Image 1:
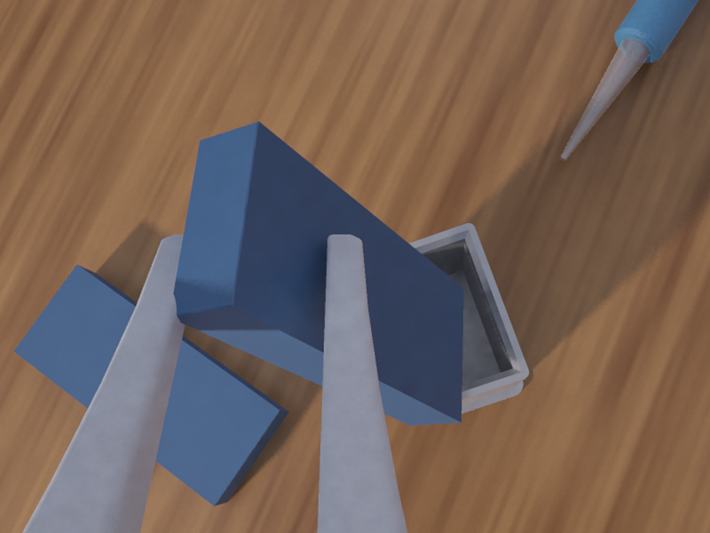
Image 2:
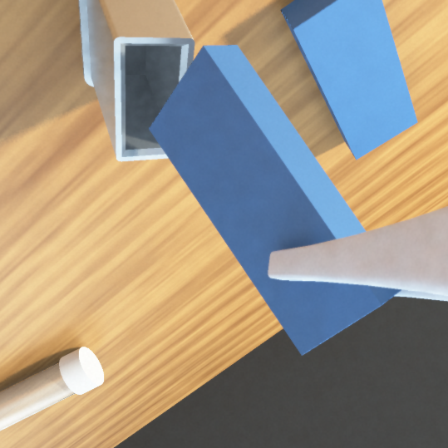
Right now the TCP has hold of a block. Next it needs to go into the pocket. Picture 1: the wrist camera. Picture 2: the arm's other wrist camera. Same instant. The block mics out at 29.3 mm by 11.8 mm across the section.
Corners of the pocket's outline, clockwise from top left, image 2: [126, 48], [183, 49], [175, 149], [126, 153]

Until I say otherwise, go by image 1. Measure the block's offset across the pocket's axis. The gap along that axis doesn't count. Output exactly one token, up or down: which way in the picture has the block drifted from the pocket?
down

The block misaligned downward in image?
Yes
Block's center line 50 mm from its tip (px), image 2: [302, 251]
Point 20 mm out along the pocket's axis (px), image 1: [460, 295]

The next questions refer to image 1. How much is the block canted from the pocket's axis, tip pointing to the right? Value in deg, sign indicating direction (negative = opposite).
25

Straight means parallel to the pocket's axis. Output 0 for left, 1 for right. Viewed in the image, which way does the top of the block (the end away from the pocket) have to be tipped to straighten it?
1
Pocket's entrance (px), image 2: [153, 104]
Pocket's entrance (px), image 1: [459, 311]
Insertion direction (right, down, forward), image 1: [0.13, 0.21, 0.97]
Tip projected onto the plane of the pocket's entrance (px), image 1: [438, 358]
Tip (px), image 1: [437, 356]
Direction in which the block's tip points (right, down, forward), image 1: [0.54, 0.37, 0.76]
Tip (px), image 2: [190, 87]

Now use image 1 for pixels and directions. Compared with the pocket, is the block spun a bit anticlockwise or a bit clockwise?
clockwise

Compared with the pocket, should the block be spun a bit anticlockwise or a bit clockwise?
anticlockwise
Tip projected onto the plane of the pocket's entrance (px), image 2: [185, 75]

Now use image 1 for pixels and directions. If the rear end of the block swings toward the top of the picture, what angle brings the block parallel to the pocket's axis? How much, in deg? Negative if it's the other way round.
-12

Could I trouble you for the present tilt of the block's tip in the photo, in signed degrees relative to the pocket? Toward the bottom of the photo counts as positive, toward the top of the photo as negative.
+12°
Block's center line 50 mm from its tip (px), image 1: [300, 270]
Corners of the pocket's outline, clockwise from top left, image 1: [407, 256], [464, 237], [513, 368], [453, 388]

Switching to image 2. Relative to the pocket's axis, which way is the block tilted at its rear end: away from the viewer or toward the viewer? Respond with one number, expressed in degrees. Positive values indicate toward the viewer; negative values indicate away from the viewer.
-26
